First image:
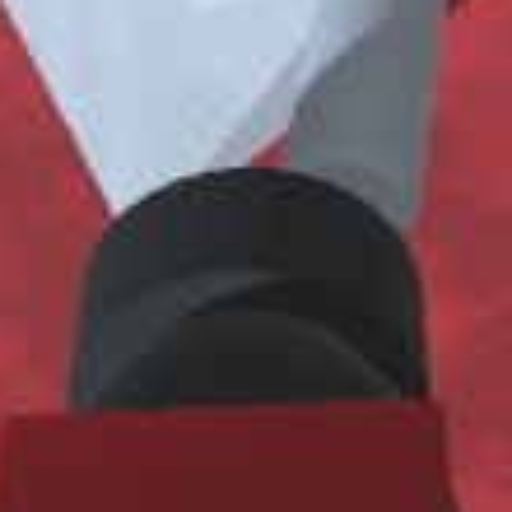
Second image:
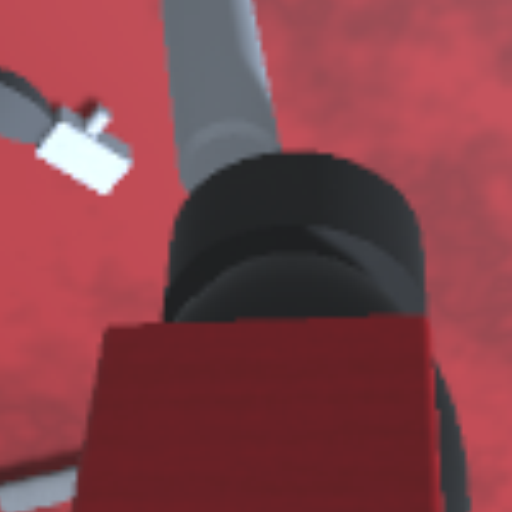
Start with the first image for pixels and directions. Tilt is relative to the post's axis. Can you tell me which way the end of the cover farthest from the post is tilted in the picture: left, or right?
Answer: Right
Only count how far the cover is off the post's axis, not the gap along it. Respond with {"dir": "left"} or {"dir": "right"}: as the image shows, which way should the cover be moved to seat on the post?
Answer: {"dir": "right"}
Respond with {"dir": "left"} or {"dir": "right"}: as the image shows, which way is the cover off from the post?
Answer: {"dir": "left"}
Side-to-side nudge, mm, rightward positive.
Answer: 4.1 mm
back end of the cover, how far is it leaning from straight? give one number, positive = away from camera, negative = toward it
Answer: -6.5°
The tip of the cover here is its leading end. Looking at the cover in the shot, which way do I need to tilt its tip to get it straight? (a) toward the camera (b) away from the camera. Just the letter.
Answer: a
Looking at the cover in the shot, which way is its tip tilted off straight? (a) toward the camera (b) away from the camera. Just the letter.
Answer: b
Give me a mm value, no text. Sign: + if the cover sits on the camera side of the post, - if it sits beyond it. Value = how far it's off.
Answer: 0.6
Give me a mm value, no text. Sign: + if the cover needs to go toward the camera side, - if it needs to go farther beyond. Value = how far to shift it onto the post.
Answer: -0.6
